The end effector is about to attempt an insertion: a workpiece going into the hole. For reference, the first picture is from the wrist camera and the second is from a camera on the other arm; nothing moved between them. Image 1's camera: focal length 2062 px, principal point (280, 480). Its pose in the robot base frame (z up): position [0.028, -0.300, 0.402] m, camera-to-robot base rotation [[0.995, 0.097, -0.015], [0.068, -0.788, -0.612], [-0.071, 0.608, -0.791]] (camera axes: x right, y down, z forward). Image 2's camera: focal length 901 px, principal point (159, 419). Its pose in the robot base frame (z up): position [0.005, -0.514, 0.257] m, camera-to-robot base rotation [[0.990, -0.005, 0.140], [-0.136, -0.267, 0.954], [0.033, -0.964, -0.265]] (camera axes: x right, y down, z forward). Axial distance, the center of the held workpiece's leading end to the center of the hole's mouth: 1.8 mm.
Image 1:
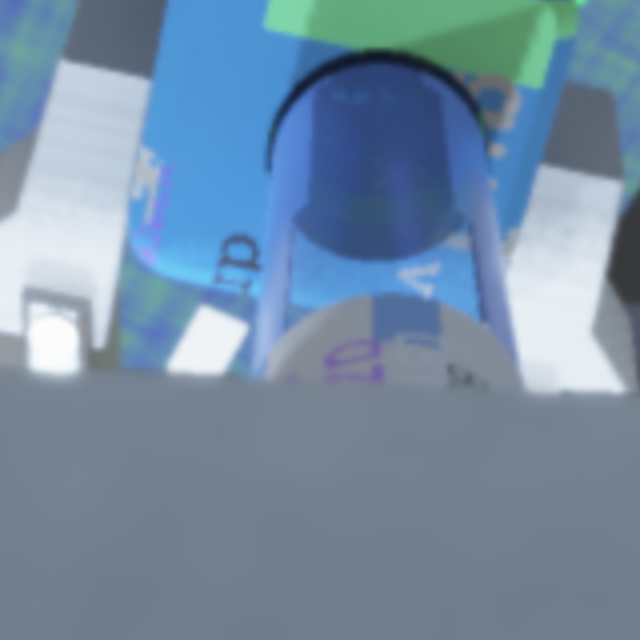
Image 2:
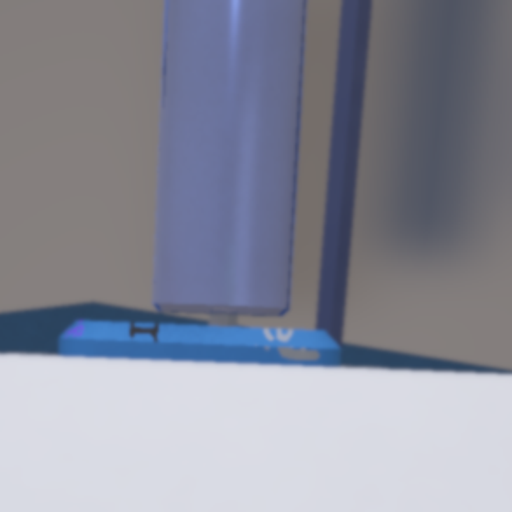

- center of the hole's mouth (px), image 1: (378, 158)
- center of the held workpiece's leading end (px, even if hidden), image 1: (378, 164)
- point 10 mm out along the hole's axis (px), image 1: (379, 197)
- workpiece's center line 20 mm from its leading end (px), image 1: (381, 248)
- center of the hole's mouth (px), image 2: (220, 326)
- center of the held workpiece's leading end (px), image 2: (220, 313)
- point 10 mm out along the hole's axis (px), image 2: (223, 254)
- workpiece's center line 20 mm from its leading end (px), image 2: (227, 167)
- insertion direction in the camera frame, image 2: [-0.04, 0.99, 0.10]
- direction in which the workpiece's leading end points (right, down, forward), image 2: [-0.04, 0.99, 0.10]
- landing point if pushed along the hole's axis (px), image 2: (220, 326)
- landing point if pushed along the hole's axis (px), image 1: (378, 158)
